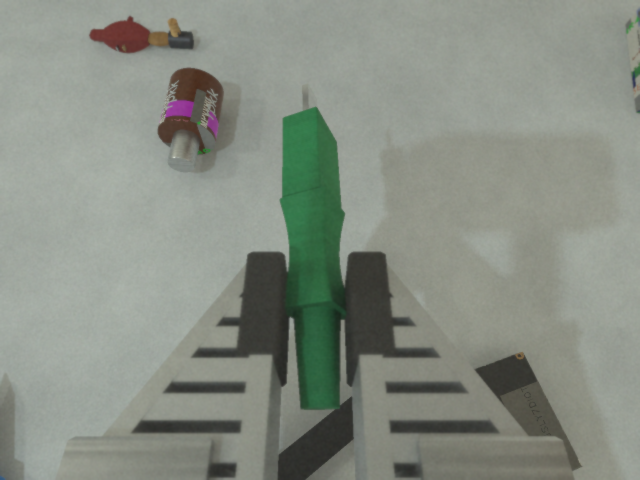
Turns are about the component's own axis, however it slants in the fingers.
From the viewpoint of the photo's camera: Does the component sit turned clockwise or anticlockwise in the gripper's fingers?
anticlockwise
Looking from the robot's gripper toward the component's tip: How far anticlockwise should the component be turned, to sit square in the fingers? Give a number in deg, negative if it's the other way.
-22
